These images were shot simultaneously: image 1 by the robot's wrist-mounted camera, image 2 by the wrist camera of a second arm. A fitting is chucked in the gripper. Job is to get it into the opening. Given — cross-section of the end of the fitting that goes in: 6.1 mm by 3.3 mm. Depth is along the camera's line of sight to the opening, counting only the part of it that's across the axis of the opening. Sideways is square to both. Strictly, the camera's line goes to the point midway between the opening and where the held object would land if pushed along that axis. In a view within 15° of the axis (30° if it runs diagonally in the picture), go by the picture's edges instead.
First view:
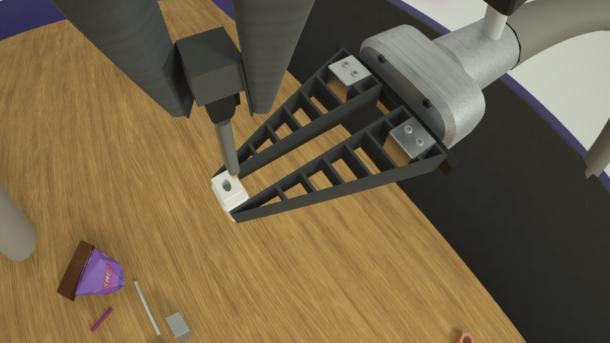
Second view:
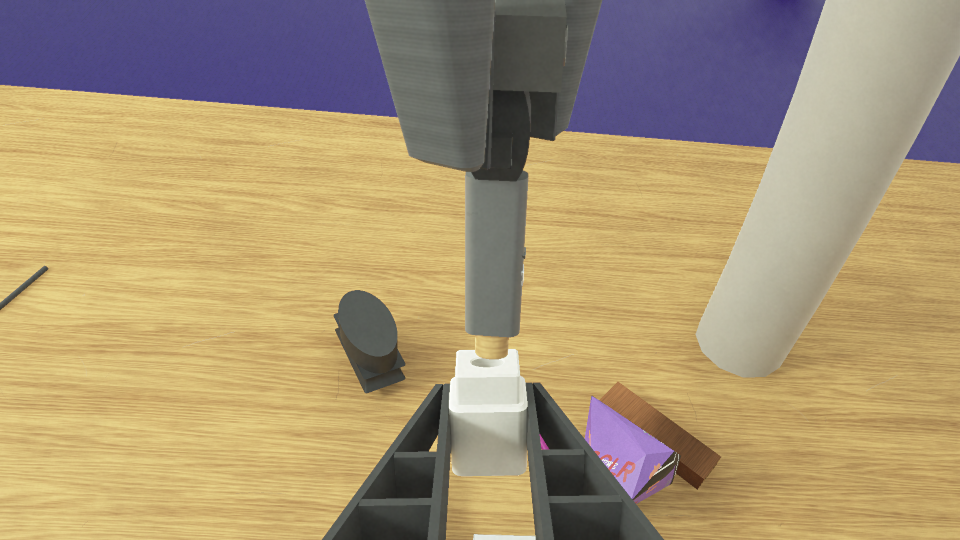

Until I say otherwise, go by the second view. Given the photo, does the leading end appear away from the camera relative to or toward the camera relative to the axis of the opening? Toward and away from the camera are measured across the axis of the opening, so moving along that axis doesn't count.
Toward
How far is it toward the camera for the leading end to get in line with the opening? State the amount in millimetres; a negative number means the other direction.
-4.9
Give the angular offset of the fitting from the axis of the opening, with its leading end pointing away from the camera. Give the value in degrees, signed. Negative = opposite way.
5
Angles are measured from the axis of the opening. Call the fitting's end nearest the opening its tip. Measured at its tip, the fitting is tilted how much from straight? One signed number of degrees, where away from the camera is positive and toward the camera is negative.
+5°
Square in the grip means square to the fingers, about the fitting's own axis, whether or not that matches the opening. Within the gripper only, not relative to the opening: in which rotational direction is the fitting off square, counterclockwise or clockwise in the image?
Counterclockwise
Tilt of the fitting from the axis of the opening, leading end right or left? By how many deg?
Left, 2°
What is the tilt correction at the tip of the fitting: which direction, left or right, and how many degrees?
Right, 2°
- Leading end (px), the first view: (233, 172)
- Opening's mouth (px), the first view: (226, 184)
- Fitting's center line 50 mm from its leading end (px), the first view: (213, 79)
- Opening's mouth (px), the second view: (487, 361)
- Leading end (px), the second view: (491, 354)
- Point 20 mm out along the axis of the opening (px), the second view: (485, 268)
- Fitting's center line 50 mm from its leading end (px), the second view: (499, 81)
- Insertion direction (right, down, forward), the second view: [0.02, 0.89, 0.45]
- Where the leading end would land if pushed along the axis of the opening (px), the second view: (491, 375)
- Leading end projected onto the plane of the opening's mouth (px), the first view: (235, 177)
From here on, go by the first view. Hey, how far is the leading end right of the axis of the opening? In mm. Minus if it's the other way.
4.8
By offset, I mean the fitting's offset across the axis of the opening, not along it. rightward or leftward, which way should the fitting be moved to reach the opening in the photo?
leftward
